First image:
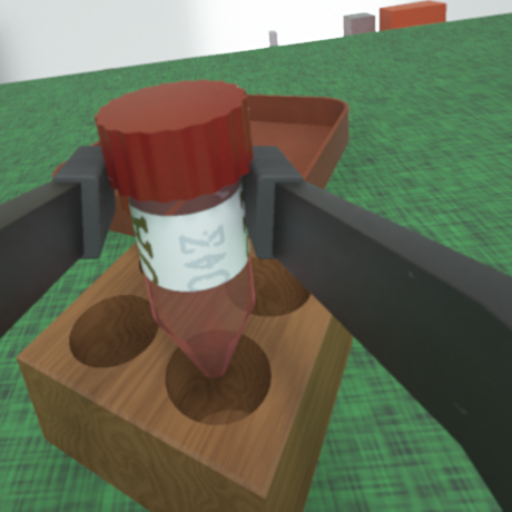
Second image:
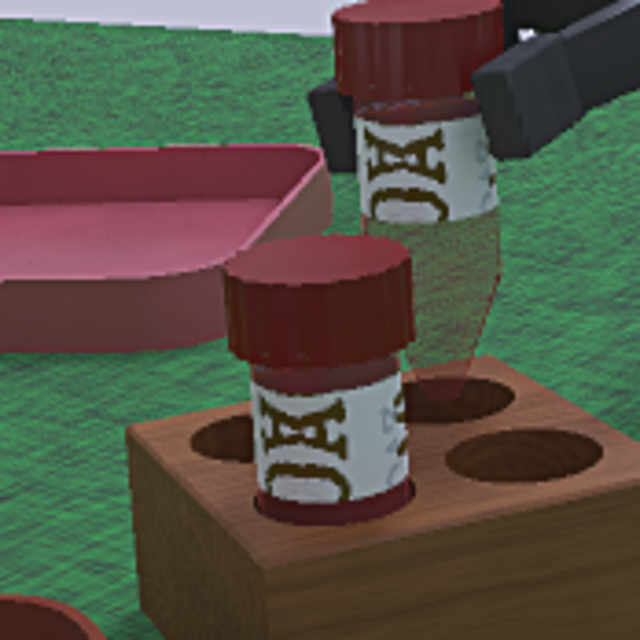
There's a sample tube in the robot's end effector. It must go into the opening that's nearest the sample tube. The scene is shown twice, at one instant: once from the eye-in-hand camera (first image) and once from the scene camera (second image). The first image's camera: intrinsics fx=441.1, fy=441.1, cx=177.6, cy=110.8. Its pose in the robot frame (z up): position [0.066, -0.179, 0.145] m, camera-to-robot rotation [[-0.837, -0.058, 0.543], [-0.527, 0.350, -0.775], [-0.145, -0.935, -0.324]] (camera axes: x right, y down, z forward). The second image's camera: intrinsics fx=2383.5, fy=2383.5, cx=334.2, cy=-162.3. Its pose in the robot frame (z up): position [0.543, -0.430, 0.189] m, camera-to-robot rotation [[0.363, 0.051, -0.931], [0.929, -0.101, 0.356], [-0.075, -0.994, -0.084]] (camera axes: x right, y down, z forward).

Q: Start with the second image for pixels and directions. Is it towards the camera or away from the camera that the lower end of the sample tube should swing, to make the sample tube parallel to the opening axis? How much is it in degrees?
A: Towards, 0.1 degrees

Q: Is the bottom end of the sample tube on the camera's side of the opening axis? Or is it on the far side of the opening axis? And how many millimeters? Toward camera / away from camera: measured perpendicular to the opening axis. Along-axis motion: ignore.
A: Camera's side, 0.8 mm

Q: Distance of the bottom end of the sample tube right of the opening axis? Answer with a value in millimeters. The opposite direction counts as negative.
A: 0.3
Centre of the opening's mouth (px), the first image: (217, 372)
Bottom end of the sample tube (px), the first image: (214, 367)
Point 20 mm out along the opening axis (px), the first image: (208, 314)
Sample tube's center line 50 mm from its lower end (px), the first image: (188, 210)
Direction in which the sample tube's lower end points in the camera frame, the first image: [0.15, 0.93, 0.33]
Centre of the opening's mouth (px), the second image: (441, 400)
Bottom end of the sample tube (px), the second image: (442, 395)
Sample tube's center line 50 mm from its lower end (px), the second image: (425, 146)
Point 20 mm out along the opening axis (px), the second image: (434, 301)
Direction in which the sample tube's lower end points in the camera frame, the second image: [0.07, 0.99, 0.09]
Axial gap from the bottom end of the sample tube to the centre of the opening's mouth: 1.2 mm
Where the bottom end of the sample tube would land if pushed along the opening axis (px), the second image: (442, 401)
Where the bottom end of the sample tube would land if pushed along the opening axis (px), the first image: (214, 370)
